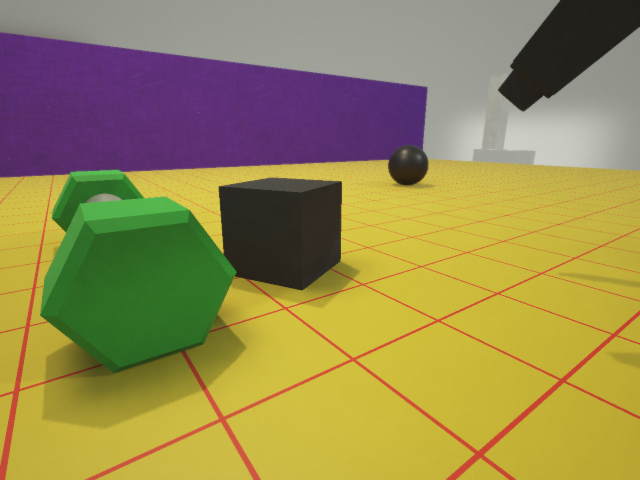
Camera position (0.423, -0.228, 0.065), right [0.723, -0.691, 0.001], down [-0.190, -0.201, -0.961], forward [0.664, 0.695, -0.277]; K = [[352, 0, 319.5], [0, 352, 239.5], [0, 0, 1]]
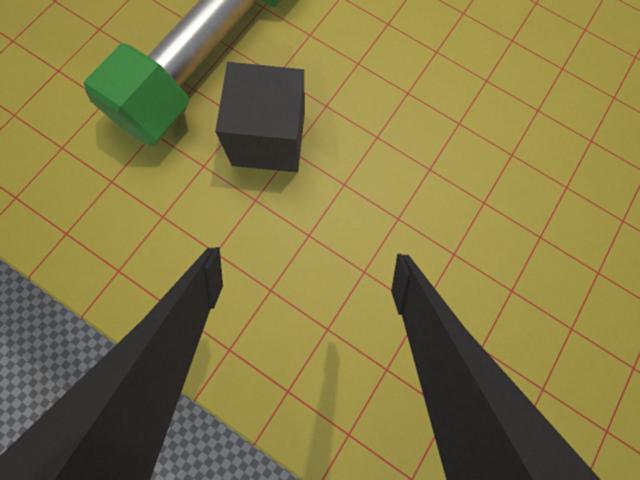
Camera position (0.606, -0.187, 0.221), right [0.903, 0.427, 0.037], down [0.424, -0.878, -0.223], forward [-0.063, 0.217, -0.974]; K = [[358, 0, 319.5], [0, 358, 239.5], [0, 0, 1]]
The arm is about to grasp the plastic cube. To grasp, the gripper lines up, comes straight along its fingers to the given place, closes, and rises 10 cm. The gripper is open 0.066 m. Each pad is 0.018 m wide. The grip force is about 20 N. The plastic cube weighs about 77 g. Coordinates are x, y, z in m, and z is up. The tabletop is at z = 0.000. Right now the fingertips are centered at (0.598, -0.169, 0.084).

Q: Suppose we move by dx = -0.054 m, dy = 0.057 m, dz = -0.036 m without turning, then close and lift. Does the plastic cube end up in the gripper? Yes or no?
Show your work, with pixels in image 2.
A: Open fingertips: (200, 134) and (326, 140)
Their height above the table: 0.049 m
Way in: clear.
Between the pads: nothing. They close 0.005 m short of it.
Answer: No

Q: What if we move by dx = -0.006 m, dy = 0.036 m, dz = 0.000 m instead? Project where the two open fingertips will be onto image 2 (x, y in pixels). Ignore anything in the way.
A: (251, 180) and (413, 187)

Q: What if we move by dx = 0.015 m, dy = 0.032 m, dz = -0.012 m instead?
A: (295, 219) and (446, 224)

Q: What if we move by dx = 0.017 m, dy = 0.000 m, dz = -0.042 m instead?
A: (272, 294) and (405, 299)

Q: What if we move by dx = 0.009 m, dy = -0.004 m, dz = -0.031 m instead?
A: (249, 293) and (391, 297)
